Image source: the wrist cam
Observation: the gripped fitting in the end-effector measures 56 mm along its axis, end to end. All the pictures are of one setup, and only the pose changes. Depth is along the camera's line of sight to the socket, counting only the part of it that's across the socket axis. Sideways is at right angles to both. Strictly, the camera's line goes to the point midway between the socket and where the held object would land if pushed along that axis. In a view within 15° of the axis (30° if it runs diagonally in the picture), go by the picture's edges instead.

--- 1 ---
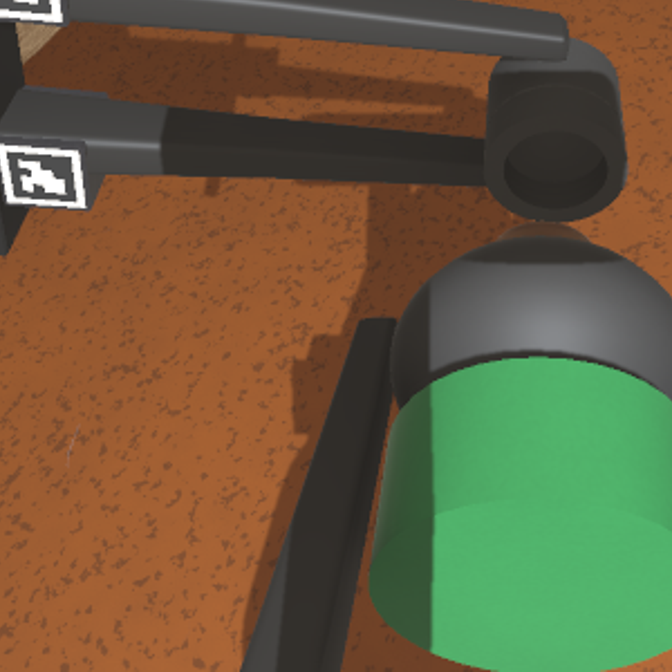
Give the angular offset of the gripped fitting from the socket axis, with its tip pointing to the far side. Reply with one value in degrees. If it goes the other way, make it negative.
0

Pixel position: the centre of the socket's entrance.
(555, 171)

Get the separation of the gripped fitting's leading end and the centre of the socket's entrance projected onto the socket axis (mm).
22

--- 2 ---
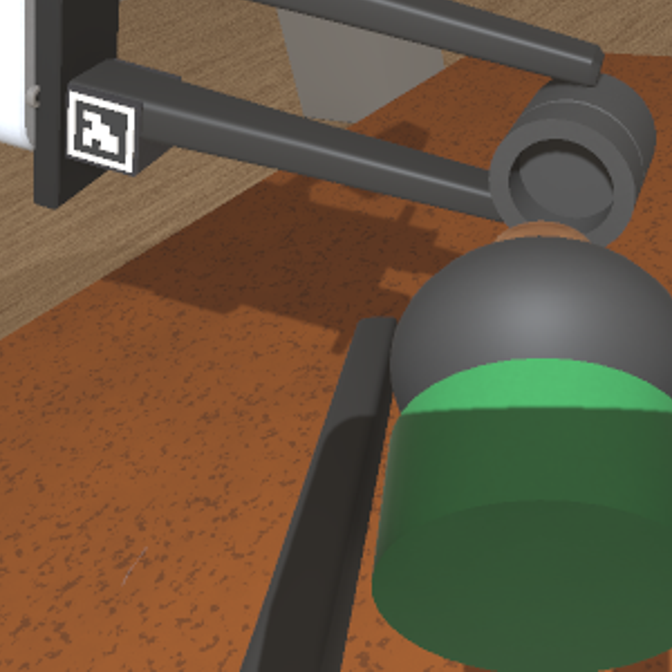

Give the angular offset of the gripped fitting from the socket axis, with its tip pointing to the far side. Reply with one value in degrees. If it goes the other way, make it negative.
-9

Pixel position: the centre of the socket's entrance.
(560, 188)

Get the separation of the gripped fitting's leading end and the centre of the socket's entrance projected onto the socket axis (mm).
14

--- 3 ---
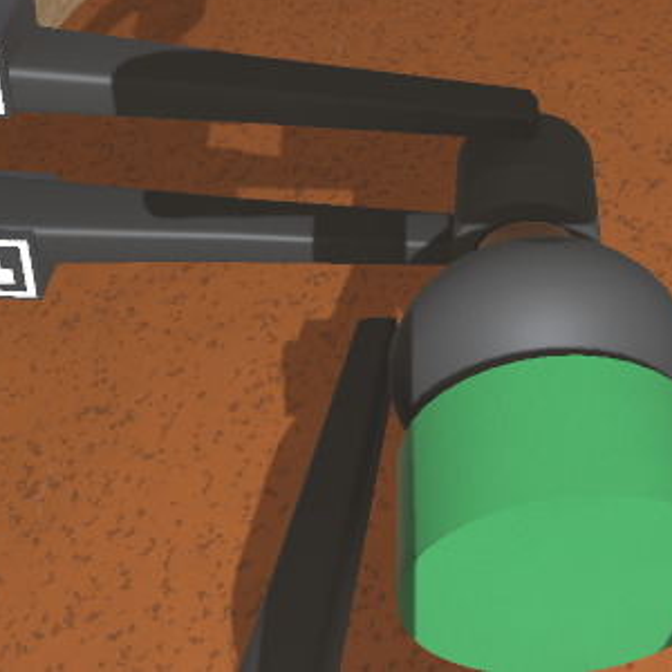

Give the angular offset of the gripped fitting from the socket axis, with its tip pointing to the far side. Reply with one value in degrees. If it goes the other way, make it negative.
0

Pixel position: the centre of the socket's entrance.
(527, 257)

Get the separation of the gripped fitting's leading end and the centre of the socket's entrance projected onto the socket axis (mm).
7

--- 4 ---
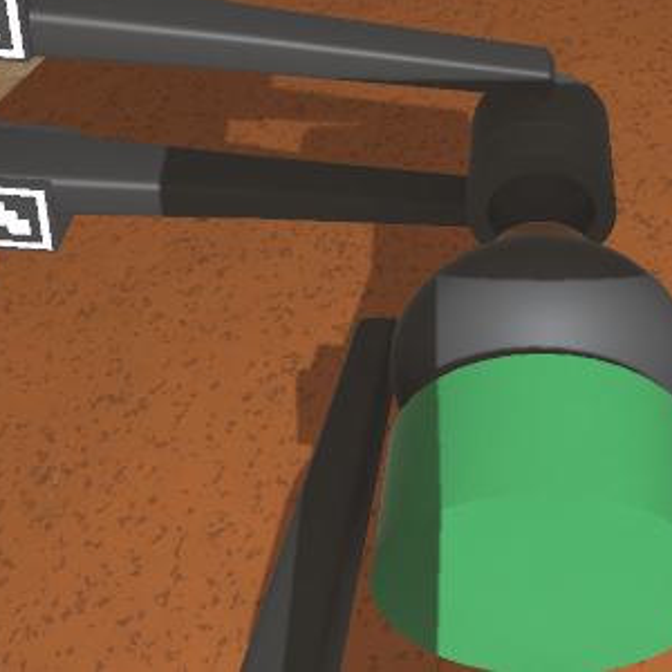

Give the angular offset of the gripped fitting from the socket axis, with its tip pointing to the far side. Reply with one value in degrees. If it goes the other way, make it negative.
0

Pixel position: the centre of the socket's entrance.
(541, 213)

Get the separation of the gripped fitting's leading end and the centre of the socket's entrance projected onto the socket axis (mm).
11

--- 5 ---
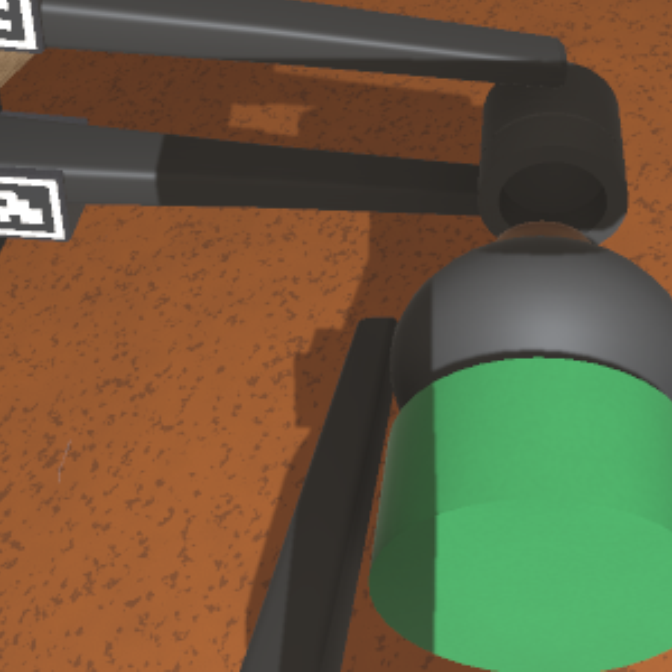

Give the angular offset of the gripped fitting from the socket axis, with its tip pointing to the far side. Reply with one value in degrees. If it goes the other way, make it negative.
0

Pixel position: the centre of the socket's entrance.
(552, 203)

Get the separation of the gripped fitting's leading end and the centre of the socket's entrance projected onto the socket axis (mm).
13

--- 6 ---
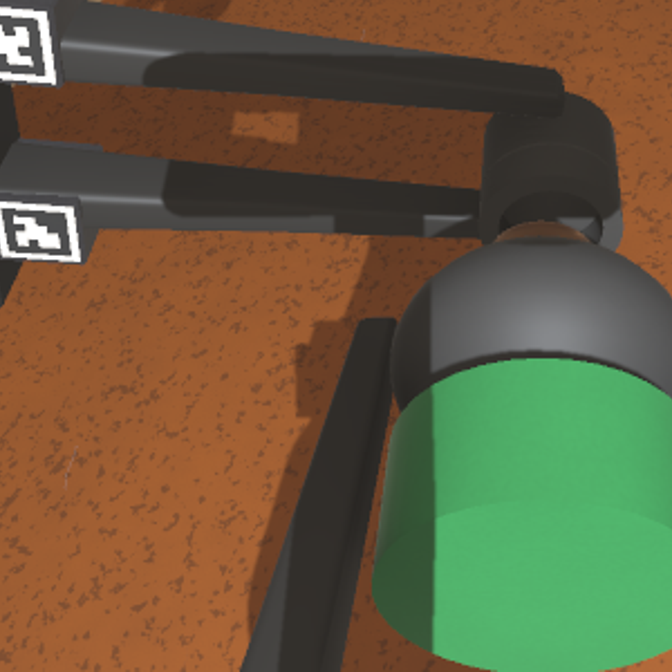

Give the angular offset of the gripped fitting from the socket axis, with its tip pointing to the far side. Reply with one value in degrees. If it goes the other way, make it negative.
0

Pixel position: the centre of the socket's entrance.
(550, 229)

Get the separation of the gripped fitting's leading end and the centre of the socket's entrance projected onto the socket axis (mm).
16

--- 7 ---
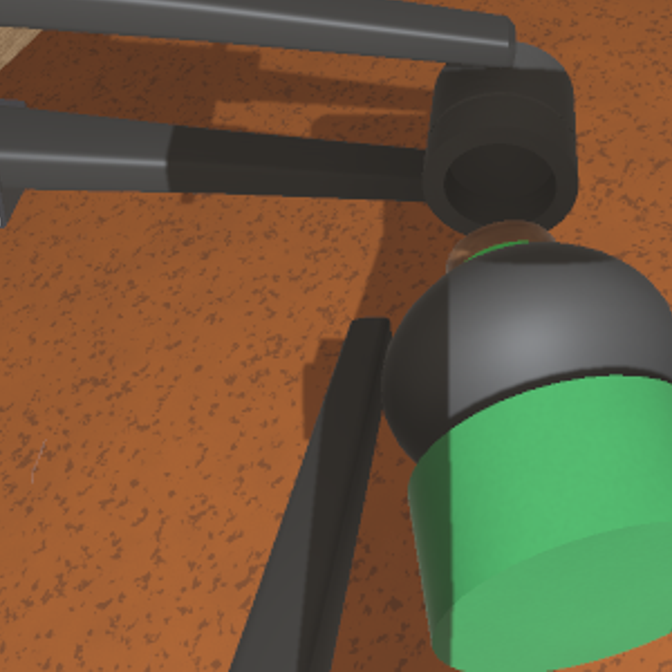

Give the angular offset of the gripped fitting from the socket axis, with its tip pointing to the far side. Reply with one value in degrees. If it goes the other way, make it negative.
-6

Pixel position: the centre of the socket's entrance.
(500, 186)

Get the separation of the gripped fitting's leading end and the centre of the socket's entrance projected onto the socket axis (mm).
10

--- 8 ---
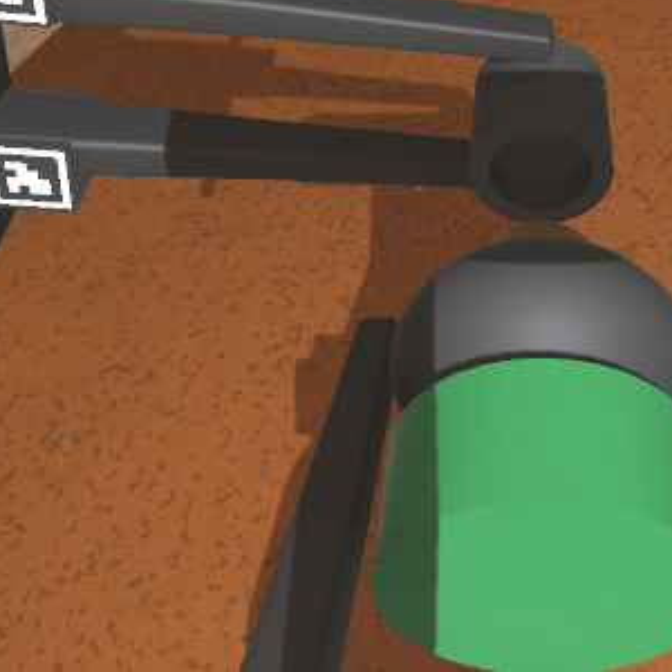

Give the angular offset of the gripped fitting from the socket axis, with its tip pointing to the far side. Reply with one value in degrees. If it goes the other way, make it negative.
0

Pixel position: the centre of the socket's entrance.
(541, 172)

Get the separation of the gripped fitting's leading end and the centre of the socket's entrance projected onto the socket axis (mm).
22
